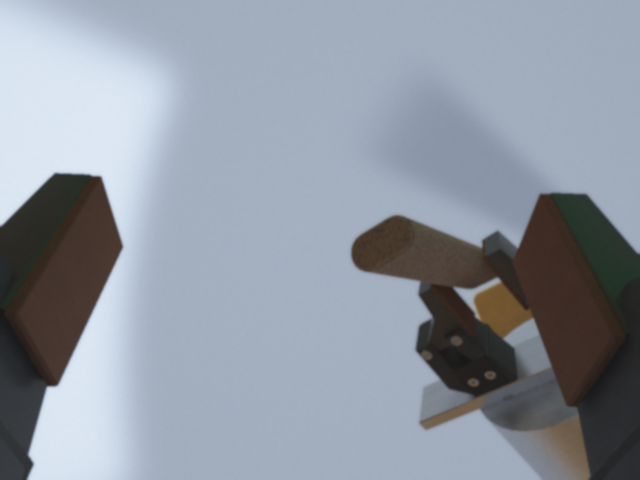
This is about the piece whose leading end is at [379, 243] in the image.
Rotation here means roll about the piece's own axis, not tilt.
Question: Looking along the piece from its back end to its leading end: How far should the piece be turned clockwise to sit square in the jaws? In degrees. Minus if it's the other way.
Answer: 2
